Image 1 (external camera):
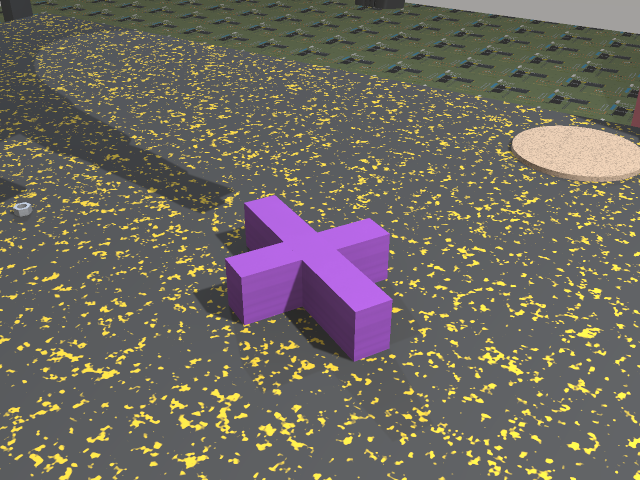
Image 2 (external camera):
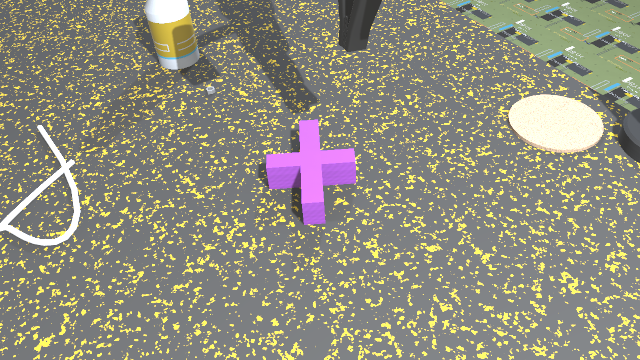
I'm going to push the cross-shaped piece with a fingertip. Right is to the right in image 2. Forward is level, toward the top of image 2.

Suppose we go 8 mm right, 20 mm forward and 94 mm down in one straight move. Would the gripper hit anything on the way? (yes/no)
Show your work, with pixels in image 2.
Path of the gripper's tip: [352, 46] to [361, 120]
Height above the table: 143 mm to 49 mm
Nothing is in the way.
Answer: no
